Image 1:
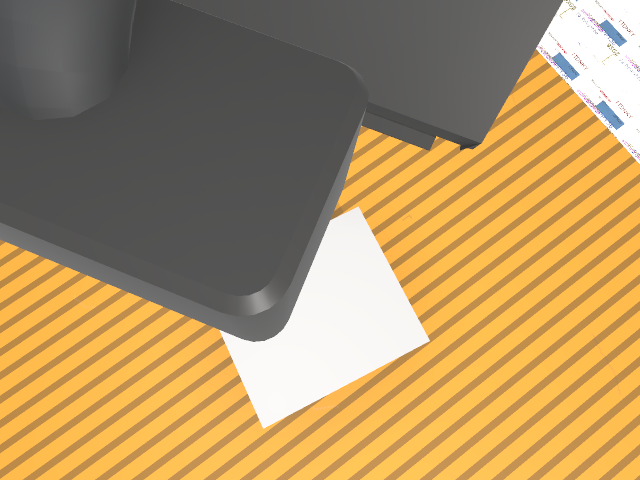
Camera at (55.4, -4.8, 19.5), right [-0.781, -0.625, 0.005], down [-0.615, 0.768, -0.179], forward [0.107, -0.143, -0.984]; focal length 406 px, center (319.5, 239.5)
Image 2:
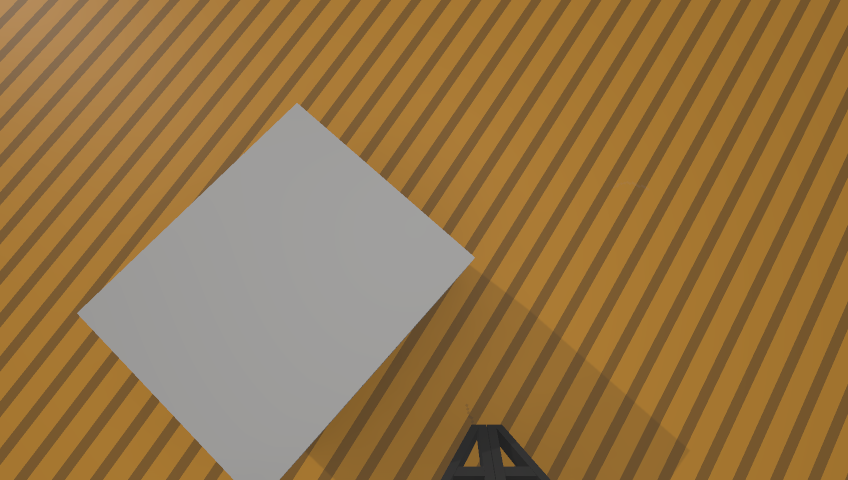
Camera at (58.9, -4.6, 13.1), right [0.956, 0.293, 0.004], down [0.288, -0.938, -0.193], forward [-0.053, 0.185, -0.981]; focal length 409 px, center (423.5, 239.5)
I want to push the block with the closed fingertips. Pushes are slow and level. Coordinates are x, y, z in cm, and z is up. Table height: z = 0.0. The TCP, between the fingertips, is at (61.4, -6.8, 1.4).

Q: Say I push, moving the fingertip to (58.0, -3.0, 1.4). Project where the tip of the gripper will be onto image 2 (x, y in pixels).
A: (406, 259)

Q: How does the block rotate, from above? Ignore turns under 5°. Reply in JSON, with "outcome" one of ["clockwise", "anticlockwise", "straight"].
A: {"outcome": "anticlockwise"}
